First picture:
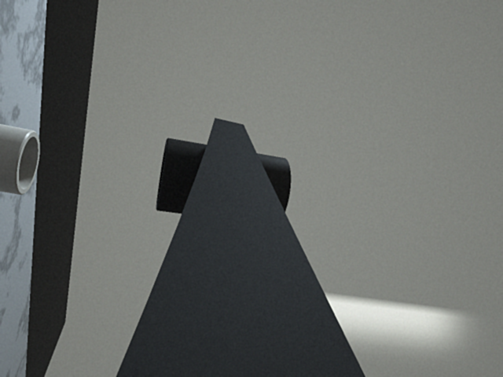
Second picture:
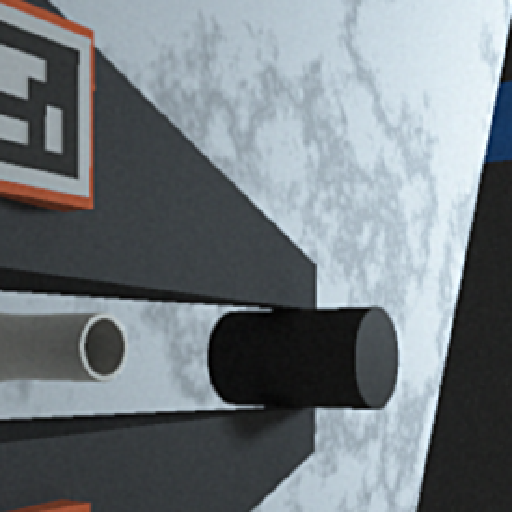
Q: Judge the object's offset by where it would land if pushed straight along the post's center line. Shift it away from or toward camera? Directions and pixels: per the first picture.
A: Toward
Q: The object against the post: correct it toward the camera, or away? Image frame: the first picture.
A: toward the camera
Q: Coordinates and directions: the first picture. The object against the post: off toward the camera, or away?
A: away
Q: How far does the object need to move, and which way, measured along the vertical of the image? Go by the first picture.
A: 2.5 mm toward the bottom
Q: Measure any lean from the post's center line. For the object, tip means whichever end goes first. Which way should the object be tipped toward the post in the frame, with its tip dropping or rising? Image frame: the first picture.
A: rising
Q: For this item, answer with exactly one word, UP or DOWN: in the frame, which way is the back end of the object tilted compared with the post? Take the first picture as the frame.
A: UP
